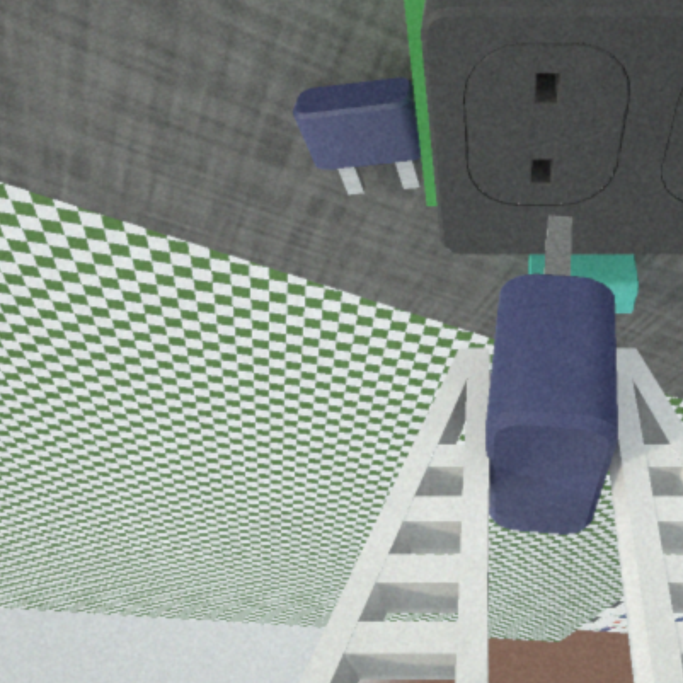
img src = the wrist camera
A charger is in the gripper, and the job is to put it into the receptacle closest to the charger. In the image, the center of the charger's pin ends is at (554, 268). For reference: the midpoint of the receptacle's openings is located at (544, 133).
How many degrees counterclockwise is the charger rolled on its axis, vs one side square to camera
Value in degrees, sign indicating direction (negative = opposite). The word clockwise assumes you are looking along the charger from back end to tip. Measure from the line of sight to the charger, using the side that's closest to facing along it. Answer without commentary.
-2
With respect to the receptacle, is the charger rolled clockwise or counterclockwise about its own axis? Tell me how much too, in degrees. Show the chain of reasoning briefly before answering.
Across its tip, its midline runs from (543, 267) to (565, 268)
Matched to the receptacle, that would run from (543, 267) to (565, 268)
So it's rolled about 0°
So: 0°
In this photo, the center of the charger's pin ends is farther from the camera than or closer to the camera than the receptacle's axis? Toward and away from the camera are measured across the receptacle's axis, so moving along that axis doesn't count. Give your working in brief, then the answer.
Tip at (554, 268), receptacle at (544, 133)
Gap along the axis ≈ 36.7 mm
Pushed straight in, it lands at (545, 142)
Its miss has a component of 9.3 px farther from the camera
Scale that way ≈ 3.7 px/mm
Offset = 9.3 / 3.7 = 2.5 mm
So: Farther
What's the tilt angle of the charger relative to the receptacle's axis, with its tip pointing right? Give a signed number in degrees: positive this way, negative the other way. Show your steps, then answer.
Tip at (554, 268)
30 mm back along its center line: (548, 412)
If it were straight, that would be at (564, 410)
The difference has a component of 16.9 px left
At about 6.34 px/mm, that's 16.9 / 6.34 = 2.7 mm
Its back end leans asin(2.7 / 30) = 5° that way, so its tip points right
So: 5
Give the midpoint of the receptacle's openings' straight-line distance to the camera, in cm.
15.1 cm
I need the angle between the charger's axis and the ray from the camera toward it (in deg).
50°
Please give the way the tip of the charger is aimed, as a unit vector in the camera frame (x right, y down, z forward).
[0.09, -0.79, 0.61]
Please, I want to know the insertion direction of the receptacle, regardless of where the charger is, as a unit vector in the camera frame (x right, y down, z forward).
[0.00, -0.78, 0.63]
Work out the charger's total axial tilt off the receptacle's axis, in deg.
5°
